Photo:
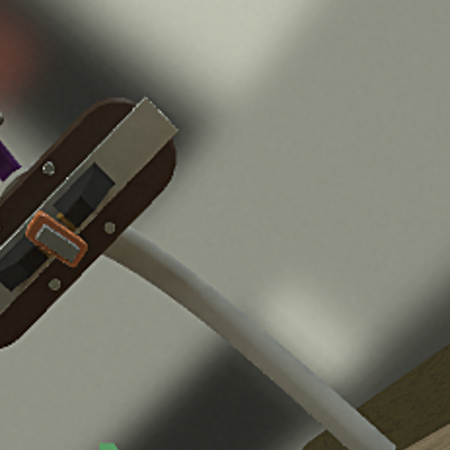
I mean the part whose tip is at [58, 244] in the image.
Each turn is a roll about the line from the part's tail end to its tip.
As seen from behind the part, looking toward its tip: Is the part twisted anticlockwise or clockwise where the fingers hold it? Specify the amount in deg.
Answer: Clockwise, 10°

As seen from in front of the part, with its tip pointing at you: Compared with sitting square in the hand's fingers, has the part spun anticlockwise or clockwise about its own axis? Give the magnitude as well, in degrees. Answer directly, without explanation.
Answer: Anticlockwise, 10°
